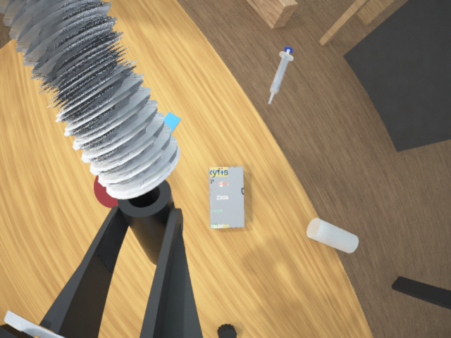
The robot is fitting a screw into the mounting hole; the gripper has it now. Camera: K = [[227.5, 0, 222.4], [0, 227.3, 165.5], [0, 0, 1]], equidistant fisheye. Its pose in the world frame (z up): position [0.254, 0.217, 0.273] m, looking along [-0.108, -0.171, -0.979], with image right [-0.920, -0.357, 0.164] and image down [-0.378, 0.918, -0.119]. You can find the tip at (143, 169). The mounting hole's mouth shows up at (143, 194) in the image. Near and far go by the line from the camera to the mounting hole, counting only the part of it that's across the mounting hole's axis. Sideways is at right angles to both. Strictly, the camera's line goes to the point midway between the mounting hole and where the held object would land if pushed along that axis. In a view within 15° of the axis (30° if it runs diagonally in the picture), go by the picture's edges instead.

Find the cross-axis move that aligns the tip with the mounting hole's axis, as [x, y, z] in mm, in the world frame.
[27.8, -20.6, -28.4]
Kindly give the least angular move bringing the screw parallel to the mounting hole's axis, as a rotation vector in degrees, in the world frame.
[0, -15, -12]
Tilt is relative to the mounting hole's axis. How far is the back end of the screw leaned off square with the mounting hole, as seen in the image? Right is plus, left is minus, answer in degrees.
-15°
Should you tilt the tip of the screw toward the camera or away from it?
away
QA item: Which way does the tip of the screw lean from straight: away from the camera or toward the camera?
The tip leans 12° toward the camera.
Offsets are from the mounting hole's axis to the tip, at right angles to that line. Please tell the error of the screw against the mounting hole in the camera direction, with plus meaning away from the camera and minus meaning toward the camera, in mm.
-44.8 mm
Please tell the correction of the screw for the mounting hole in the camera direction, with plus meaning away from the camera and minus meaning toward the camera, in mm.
+44.8 mm
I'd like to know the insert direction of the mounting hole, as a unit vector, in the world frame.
[-0.34, 0.57, -0.75]
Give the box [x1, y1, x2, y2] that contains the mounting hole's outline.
[127, 182, 159, 207]
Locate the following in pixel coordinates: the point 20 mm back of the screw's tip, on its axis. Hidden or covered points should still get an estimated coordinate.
(85, 71)
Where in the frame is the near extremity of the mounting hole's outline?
(147, 206)
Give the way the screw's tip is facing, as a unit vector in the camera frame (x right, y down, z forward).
[0.31, 0.74, 0.59]
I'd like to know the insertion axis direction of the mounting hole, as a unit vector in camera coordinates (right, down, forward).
[-0.01, 0.74, 0.67]
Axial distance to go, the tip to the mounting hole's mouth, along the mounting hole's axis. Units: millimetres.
52.7 mm
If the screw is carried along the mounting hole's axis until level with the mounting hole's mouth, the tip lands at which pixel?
(181, 274)
